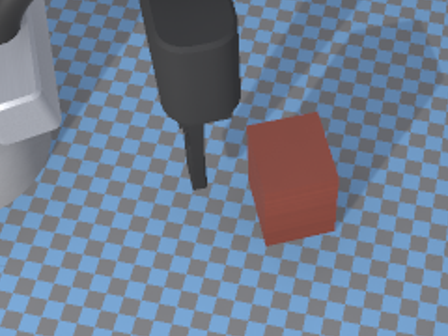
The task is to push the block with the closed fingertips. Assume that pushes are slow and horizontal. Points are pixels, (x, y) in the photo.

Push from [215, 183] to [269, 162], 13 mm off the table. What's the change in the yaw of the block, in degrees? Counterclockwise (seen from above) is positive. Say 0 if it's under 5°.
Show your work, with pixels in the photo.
In the photo, it goes mostly right.
The center of mass is at [291, 179]. Projected to the push's height, it's at [291, 191].
The push's line passes above the center of mass.
Pushing right, above the center of mass, turns it clockwise.
Answer: -21
